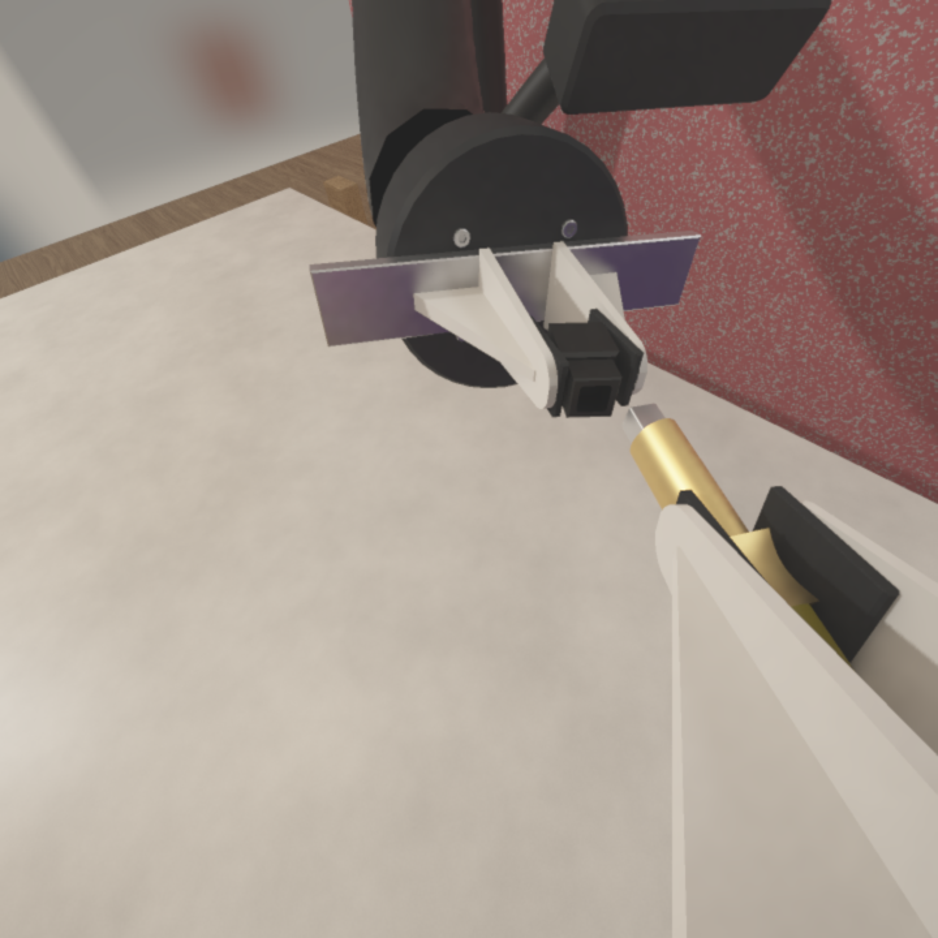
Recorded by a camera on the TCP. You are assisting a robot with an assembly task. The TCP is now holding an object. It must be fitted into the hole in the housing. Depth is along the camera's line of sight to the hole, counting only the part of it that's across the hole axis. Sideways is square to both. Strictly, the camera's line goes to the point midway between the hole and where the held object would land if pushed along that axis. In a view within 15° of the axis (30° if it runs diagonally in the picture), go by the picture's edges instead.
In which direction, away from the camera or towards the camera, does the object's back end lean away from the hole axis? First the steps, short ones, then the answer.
If it were straight, the object would be seen about 43° from end-on
It's seen about 58° from end-on
Its back end leans 58 - 43 = 15° away from the camera, so its tip points towards the camera
Answer: away
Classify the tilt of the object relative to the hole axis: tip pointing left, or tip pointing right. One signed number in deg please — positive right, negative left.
-4
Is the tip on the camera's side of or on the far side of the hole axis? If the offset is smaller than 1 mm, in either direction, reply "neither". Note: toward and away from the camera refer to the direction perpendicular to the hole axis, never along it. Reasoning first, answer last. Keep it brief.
Tip at (638, 414), hole at (593, 399)
Gap along the axis ≈ 5.6 mm
Pushed straight in, it lands at (630, 399)
Its miss has a component of 15.6 px away from the camera
Scale that way ≈ 3.48 px/mm
Offset = 15.6 / 3.48 = 4.5 mm
Answer: far side
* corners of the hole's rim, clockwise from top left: (580, 386), (612, 385), (606, 411), (575, 412)
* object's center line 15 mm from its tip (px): (672, 470)
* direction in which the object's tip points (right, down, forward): [-0.23, -0.79, 0.56]
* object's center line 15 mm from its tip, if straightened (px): (663, 462)
